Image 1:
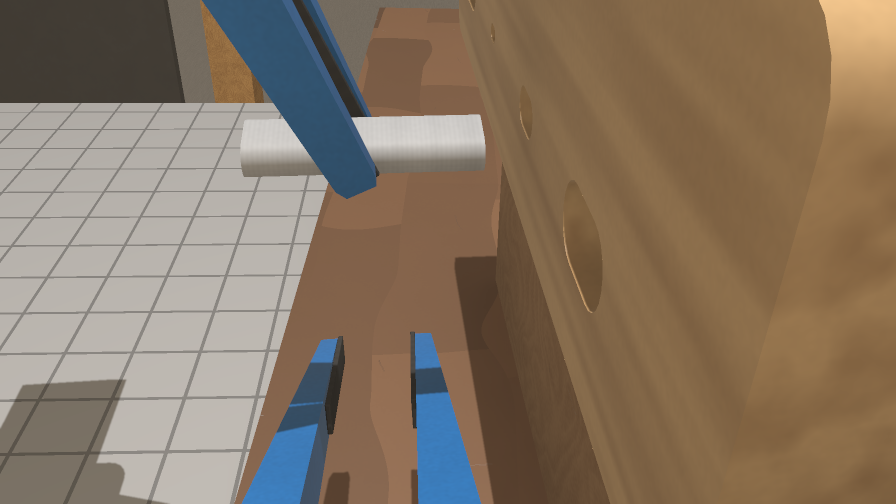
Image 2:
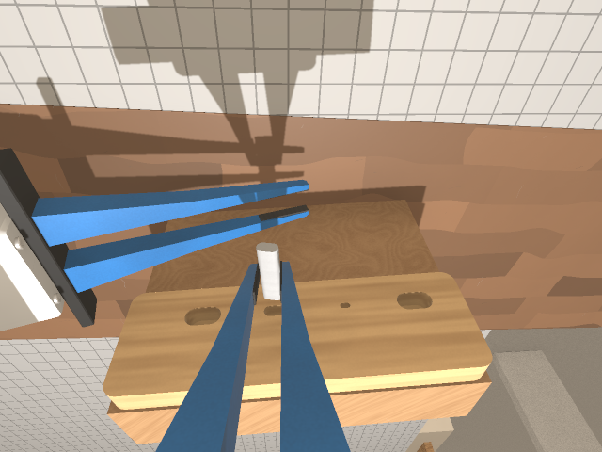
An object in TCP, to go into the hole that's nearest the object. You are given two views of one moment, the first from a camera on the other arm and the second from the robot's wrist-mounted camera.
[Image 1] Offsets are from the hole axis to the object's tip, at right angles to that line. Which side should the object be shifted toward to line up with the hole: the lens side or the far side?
the lens side

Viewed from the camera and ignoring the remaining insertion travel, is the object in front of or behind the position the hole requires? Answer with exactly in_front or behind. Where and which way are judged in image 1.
behind

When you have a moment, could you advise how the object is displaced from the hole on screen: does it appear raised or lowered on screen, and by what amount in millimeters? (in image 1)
Lowered, 4 mm

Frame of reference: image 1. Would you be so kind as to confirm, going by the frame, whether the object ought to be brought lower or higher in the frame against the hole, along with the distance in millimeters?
Higher, 4 mm
